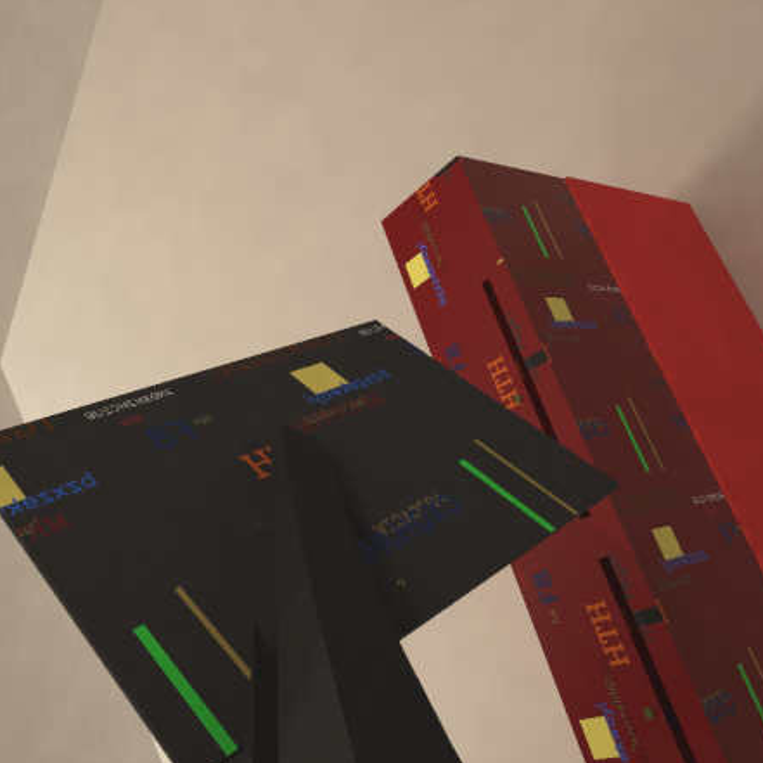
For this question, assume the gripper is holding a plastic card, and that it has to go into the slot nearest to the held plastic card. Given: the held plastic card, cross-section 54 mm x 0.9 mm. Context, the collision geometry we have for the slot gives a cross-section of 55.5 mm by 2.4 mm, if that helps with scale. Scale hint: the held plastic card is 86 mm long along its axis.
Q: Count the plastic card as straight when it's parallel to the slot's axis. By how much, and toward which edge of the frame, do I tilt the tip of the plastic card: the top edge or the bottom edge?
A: 13° toward the bottom edge

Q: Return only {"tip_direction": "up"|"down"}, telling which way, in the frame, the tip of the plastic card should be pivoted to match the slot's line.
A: {"tip_direction": "down"}

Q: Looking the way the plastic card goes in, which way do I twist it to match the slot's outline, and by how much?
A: Clockwise, 32°

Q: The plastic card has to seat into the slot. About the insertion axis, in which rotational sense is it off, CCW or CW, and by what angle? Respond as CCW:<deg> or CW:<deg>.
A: CCW:32

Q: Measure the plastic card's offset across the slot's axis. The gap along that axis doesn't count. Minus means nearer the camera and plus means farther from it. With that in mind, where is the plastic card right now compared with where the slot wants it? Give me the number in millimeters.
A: -14 mm

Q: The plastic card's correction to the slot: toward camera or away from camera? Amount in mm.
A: Away from camera, 14 mm.

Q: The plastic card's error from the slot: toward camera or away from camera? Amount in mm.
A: Toward camera, 14 mm.

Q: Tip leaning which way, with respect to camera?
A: Away from the camera.

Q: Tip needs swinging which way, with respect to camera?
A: Toward the camera.

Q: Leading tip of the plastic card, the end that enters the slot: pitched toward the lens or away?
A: Away
